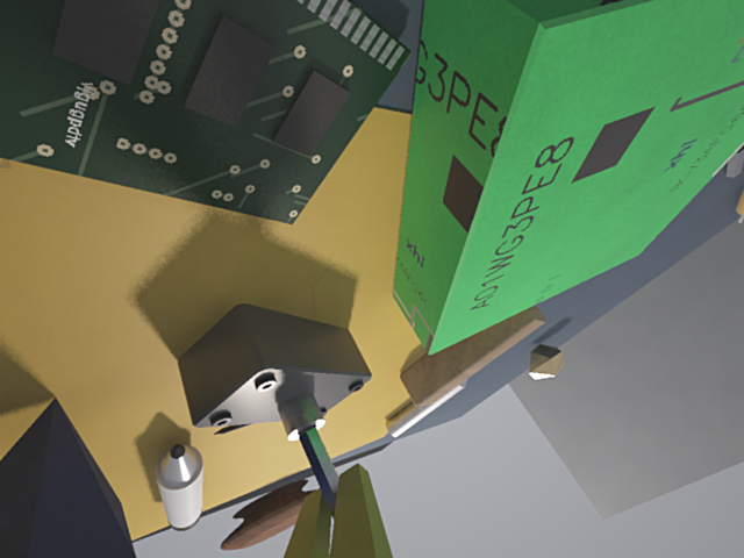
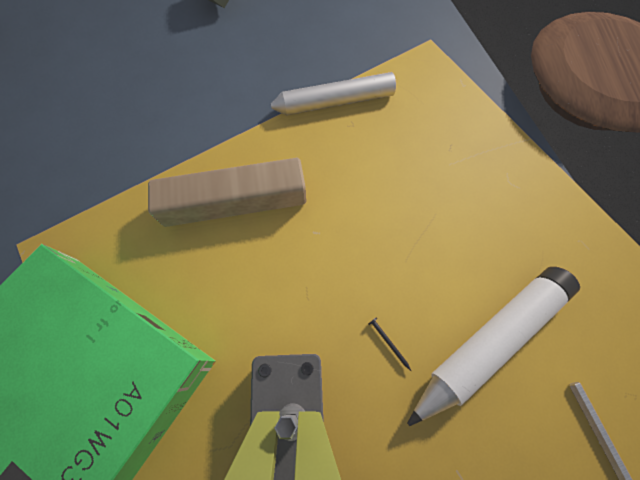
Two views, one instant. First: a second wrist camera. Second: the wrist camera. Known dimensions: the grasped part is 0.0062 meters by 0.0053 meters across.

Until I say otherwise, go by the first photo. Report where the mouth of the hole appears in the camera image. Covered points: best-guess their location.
(306, 430)

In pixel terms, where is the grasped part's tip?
(307, 431)

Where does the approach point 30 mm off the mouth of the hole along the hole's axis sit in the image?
(352, 545)

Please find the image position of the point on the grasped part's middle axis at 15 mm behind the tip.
(330, 484)

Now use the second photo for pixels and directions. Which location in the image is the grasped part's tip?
(290, 423)

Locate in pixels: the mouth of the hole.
(290, 423)

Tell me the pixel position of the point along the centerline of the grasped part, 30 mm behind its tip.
(286, 427)

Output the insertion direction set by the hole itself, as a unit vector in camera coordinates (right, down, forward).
[0.00, 0.34, 0.94]

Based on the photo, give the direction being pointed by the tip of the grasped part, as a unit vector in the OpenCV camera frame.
[-0.02, 0.44, 0.90]

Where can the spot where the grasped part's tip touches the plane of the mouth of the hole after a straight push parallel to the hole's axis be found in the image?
(290, 423)

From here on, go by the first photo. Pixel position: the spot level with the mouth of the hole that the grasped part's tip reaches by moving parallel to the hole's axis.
(306, 430)

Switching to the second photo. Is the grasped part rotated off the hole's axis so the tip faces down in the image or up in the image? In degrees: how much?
Down, 6°

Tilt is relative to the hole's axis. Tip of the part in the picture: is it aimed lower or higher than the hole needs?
lower

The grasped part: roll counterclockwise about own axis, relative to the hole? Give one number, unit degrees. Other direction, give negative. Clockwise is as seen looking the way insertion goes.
-2

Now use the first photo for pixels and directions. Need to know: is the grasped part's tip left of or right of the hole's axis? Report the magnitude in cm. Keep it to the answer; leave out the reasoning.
Left, 0.01 cm
